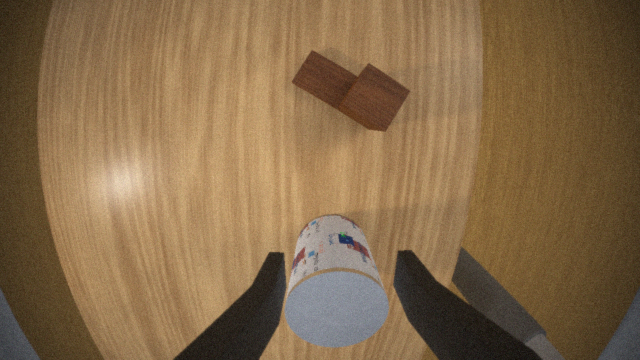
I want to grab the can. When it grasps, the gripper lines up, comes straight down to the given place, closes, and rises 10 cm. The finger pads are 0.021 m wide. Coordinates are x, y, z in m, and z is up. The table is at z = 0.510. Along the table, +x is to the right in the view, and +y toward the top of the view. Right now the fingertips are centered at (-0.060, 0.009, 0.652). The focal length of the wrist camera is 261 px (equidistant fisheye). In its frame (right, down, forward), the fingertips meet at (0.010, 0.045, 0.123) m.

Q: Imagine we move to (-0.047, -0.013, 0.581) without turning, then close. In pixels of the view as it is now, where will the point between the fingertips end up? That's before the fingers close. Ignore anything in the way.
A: (351, 245)

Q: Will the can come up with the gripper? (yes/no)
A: no
